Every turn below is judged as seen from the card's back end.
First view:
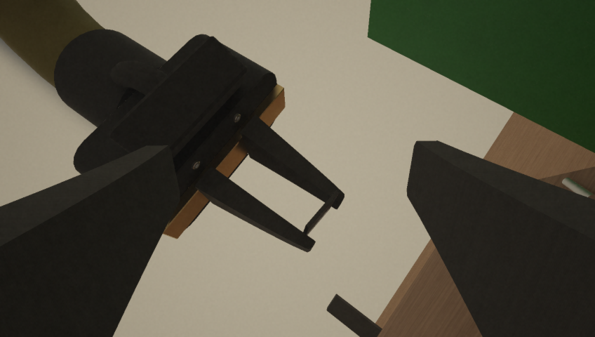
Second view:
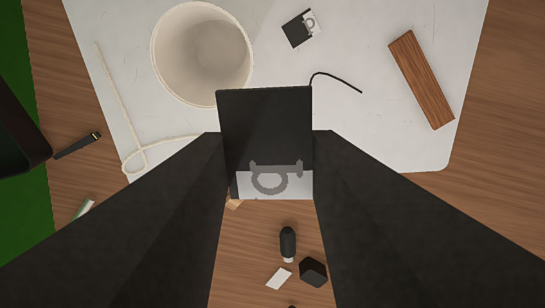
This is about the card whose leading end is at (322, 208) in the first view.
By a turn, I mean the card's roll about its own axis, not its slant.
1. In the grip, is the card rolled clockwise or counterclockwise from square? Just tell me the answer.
counterclockwise
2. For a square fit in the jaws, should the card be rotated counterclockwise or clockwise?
clockwise
